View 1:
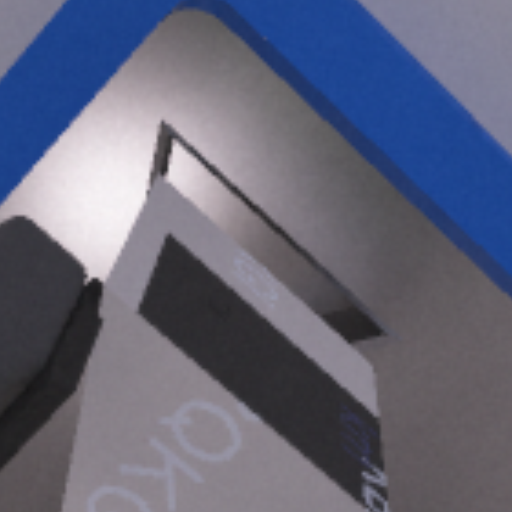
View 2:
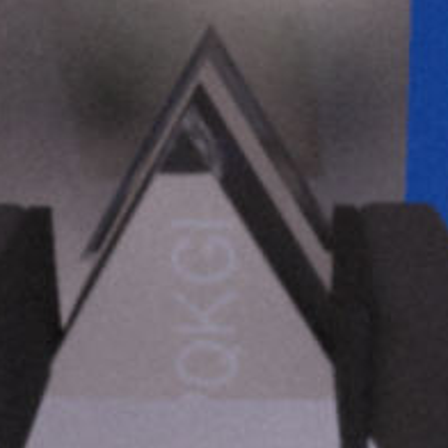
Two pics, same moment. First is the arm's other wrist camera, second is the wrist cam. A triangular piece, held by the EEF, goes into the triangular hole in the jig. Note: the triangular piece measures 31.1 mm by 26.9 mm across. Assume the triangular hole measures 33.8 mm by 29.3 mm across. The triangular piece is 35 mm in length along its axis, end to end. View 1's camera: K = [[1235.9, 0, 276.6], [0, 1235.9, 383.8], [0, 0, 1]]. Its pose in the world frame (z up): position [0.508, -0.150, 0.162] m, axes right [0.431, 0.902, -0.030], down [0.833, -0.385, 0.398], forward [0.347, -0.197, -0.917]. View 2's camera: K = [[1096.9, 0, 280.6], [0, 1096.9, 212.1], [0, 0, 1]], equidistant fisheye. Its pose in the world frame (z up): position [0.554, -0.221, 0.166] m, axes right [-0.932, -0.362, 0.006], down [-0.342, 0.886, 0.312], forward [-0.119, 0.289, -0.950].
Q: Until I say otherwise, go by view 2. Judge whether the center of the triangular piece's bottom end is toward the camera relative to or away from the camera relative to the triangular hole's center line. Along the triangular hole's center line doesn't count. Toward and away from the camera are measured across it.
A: toward
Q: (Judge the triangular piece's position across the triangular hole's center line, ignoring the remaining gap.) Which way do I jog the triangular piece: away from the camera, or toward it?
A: away
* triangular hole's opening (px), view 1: (222, 298)
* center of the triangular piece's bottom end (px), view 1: (212, 329)
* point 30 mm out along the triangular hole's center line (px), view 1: (199, 408)
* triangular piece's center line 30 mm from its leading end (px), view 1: (185, 454)
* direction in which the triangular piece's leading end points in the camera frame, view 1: [0.03, -0.40, 0.92]
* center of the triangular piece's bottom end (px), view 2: (209, 200)
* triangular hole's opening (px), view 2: (213, 185)
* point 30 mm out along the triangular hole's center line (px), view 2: (198, 267)
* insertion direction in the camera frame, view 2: [-0.01, -0.31, 0.95]
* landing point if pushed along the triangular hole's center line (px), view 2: (213, 180)
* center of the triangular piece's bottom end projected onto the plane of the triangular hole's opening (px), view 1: (218, 302)
